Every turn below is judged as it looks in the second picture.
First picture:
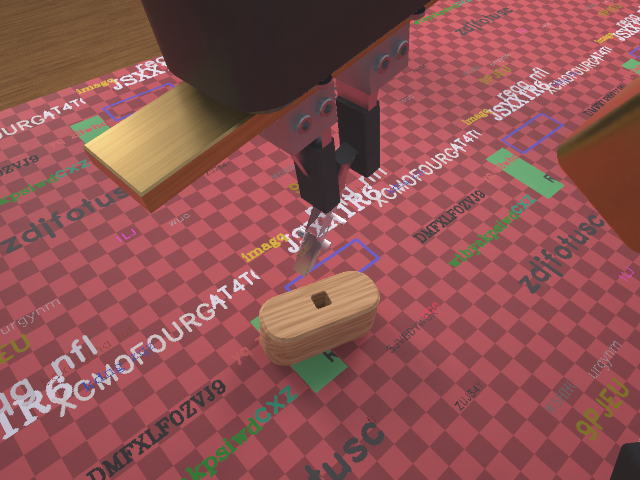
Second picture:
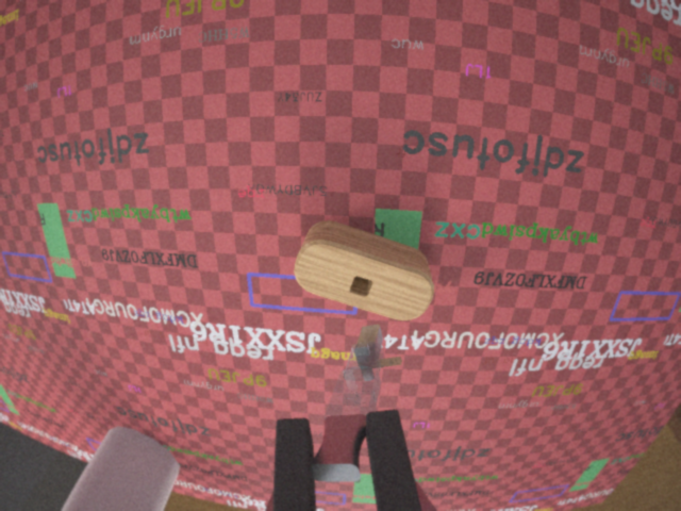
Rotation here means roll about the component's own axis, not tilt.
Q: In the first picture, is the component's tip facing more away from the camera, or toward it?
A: away
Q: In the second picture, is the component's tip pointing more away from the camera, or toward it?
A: away
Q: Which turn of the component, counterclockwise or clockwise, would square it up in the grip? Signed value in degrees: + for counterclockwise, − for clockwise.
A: -11
